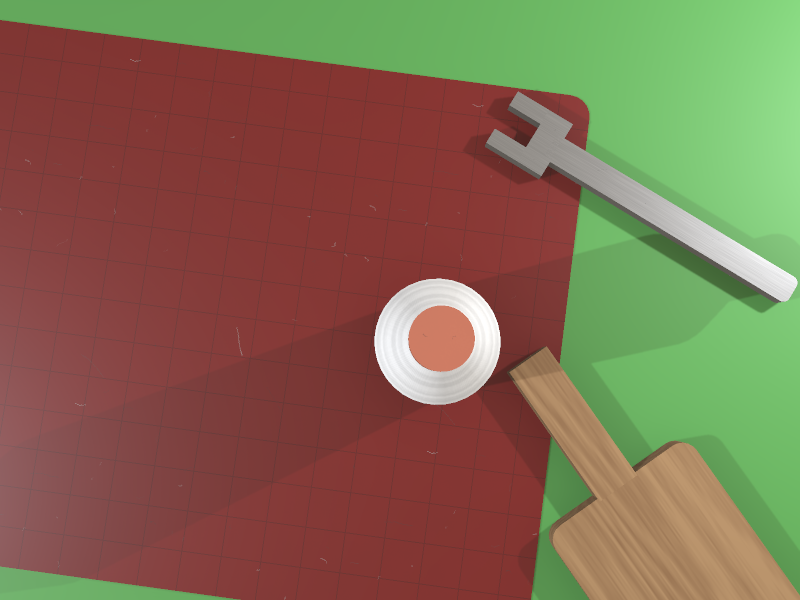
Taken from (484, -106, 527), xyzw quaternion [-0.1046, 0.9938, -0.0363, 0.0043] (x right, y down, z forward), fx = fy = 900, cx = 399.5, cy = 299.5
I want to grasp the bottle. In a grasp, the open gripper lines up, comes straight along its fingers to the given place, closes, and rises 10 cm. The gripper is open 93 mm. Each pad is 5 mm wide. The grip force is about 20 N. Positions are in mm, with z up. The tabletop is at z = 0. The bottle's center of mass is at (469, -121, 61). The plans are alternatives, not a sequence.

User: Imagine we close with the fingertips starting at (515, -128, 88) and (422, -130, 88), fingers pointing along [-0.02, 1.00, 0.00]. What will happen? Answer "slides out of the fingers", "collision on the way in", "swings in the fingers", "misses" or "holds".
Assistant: holds

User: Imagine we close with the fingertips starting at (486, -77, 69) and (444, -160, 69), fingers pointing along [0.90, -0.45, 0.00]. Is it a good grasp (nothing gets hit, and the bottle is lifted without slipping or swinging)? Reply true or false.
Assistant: true

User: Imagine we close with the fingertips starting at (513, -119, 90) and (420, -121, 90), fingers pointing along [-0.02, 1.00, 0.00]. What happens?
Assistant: It's held firmly, and lifts cleanly.

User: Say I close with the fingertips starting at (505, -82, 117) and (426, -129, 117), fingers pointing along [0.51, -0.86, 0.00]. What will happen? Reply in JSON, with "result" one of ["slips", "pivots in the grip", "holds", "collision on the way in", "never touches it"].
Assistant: {"result": "slips"}

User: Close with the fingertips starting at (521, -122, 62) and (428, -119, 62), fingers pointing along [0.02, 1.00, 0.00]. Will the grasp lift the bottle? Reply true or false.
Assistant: true

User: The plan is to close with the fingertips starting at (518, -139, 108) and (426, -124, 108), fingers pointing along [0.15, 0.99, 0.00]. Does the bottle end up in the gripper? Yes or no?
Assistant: No

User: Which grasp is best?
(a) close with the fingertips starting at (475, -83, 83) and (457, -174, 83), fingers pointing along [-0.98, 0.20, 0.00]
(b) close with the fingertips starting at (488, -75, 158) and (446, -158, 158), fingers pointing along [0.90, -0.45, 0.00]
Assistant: (a)
